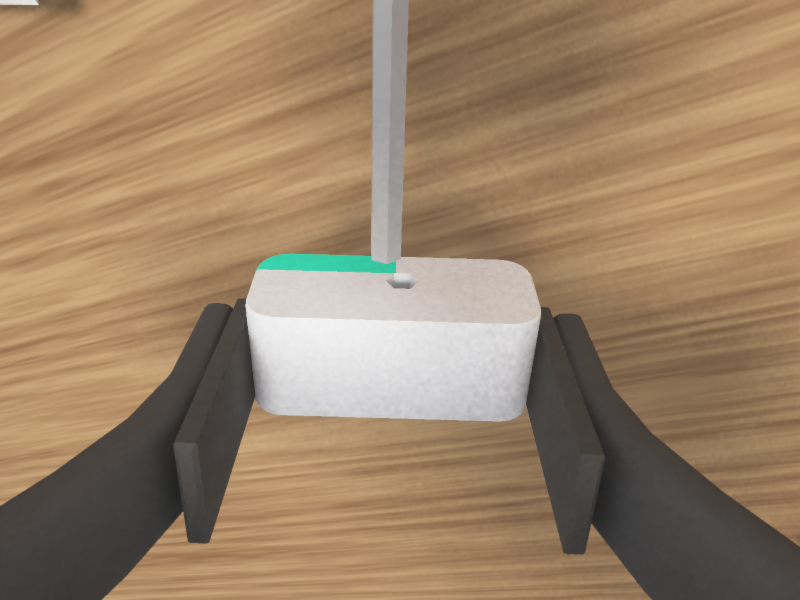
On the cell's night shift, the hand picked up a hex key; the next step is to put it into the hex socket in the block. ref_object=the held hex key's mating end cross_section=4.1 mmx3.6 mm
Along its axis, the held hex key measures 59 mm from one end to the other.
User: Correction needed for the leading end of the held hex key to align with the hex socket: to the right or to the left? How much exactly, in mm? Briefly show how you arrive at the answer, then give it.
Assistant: Leading end at (385, 257), hex socket at (402, 280)
Gap along the axis ≈ 5.8 mm
Pushed straight in, it lands at (384, 295)
Its miss has a component of 16.9 px to the left
Scale that way ≈ 7.58 px/mm
Offset = 16.9 / 7.58 = 2.2 mm
Final answer: 2.2 mm right

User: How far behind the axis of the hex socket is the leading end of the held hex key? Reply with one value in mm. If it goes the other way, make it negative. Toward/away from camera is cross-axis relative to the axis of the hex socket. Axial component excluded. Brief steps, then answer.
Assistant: Leading end at (385, 257), hex socket at (402, 280)
Gap along the axis ≈ 5.8 mm
Pushed straight in, it lands at (384, 295)
Its miss has a component of 15.4 px toward the viewer
Scale that way ≈ 4.11 px/mm
Offset = 15.4 / 4.11 = 3.7 mm
Final answer: -3.7

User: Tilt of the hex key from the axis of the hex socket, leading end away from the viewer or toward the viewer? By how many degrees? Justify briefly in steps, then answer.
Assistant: If it were straight, the hex key would be seen about 60° from end-on
It's seen about 62° from end-on
Its back end leans 62 - 60 = 2° away from the viewer, so its leading end points toward the viewer
Final answer: 2 degrees toward
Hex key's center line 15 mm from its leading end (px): (387, 141)
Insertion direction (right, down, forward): [-0.02, 0.84, 0.55]
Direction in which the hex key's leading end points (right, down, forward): [-0.02, 0.86, 0.51]
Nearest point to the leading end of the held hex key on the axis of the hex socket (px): (403, 243)
